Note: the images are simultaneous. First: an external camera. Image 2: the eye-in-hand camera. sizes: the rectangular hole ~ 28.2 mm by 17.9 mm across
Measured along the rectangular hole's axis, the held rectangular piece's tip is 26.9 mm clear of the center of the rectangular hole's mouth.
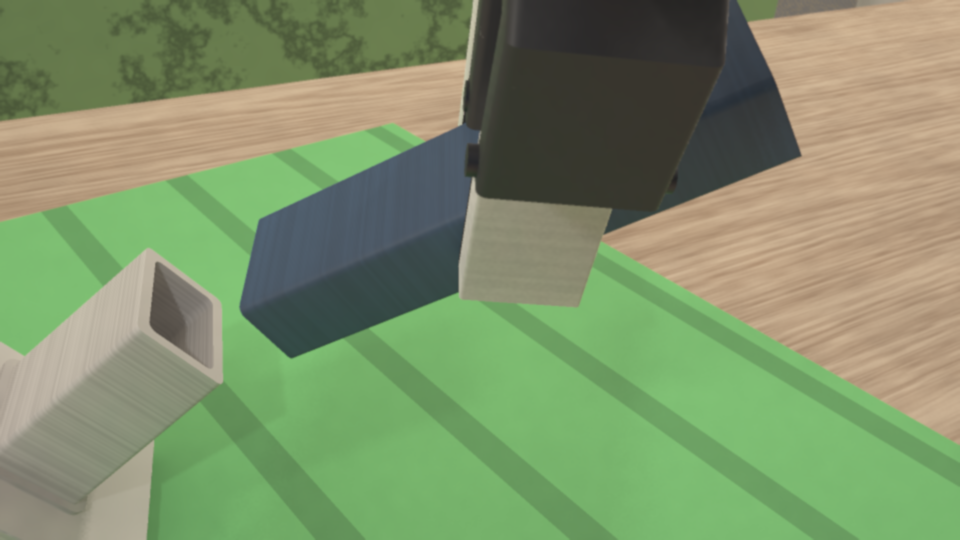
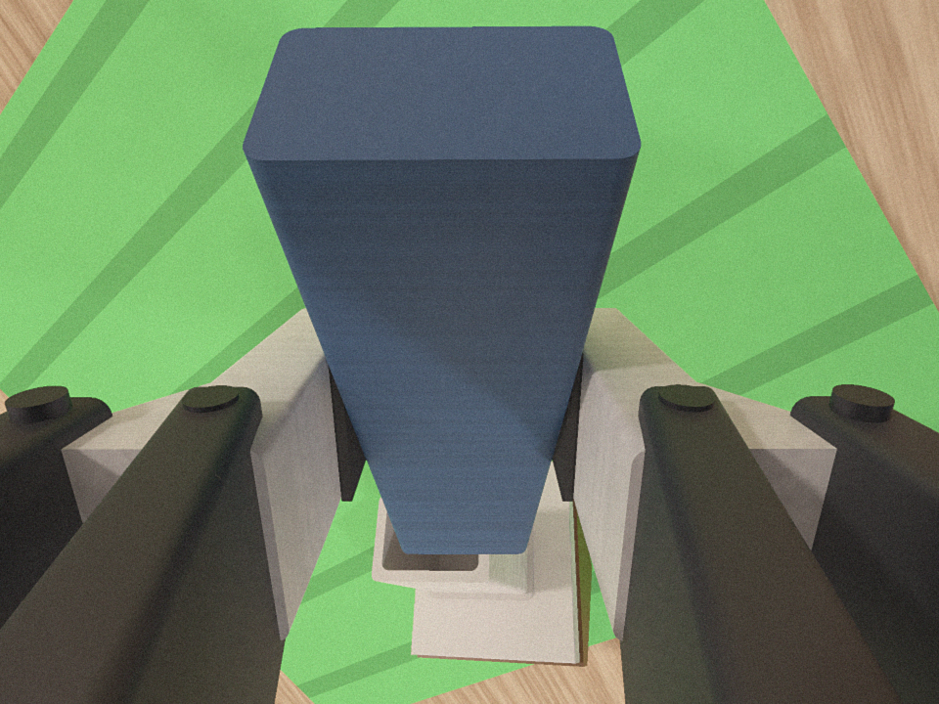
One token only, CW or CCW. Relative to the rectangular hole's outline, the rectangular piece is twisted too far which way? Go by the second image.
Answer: CCW
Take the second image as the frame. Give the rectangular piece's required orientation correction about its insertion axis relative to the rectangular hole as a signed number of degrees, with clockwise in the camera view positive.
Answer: 3°
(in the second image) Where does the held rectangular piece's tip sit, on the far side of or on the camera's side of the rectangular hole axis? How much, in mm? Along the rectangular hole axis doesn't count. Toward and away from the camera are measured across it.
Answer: 16.8 mm to the camera's side
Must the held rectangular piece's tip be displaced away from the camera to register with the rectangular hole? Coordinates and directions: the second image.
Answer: Yes
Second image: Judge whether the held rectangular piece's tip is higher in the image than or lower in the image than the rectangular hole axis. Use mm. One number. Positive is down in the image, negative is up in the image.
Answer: -8.2
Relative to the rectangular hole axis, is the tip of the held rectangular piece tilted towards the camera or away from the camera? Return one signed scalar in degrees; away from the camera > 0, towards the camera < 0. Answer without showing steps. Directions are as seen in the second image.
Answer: 13
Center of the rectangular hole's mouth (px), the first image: (183, 313)
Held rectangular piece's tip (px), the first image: (276, 286)
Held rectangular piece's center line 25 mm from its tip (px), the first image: (378, 242)
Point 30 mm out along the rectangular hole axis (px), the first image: (279, 231)
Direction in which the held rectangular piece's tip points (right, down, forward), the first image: [-0.88, 0.35, 0.32]
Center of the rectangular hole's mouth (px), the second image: (430, 536)
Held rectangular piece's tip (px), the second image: (464, 514)
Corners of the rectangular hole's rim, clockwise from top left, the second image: (387, 504), (480, 502), (478, 571), (381, 570)
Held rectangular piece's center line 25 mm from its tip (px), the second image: (462, 473)
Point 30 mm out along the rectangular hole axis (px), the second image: (383, 516)
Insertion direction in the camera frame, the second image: [0.31, 0.42, 0.85]
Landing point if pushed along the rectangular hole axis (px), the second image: (495, 532)
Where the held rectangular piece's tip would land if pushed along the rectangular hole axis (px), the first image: (183, 364)
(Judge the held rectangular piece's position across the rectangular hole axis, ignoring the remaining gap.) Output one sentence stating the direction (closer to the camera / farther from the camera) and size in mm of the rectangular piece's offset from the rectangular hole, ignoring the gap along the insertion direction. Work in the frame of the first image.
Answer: The rectangular piece is 16.6 mm closer to the camera.
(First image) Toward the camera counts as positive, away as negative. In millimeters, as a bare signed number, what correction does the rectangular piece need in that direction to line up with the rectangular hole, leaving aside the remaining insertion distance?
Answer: -16.6
